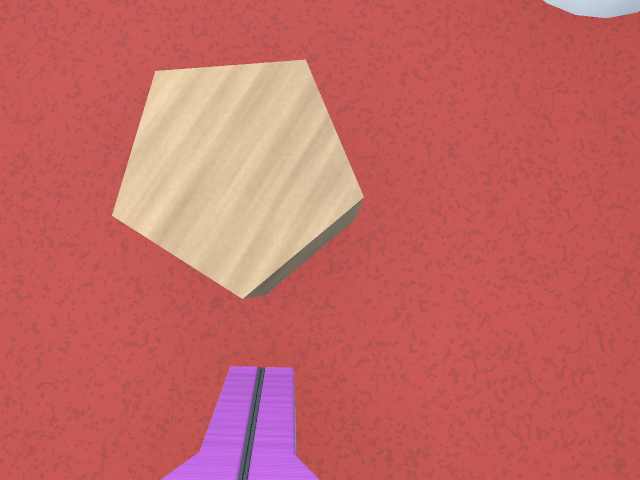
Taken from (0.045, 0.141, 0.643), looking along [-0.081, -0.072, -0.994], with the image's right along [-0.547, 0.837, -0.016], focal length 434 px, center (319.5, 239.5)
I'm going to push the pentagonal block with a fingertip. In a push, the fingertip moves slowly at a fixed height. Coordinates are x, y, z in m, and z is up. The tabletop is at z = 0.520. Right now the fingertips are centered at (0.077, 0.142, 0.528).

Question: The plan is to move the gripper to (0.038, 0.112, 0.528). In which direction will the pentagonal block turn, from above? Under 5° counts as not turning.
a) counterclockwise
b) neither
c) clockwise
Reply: b
